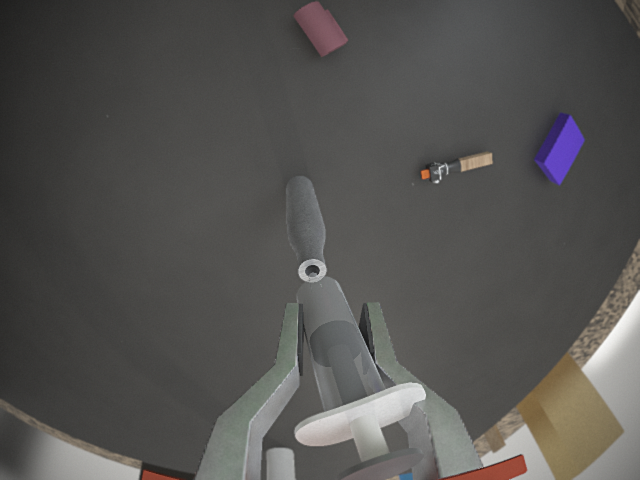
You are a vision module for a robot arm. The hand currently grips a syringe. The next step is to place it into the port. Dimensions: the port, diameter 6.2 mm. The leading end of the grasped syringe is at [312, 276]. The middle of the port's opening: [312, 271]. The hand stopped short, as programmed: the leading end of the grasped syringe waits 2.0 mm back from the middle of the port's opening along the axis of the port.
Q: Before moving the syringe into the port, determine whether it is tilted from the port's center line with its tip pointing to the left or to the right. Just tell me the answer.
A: left
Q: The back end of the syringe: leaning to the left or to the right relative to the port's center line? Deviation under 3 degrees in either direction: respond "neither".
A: right
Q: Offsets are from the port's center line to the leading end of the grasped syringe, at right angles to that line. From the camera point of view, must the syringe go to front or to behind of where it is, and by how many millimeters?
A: To front, 1.2 mm
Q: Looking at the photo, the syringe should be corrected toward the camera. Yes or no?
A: Yes
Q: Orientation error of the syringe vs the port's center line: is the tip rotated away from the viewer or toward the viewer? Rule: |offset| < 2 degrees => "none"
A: none
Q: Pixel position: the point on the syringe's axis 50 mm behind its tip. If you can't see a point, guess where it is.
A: [346, 374]
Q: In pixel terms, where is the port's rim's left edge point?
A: [305, 272]
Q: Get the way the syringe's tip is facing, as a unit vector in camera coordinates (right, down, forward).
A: [-0.21, -0.46, 0.86]
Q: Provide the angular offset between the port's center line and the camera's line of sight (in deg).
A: 35 degrees
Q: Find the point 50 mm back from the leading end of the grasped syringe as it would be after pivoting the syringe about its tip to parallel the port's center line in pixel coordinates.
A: [329, 377]
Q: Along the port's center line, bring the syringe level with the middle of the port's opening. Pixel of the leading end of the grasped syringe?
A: [312, 273]
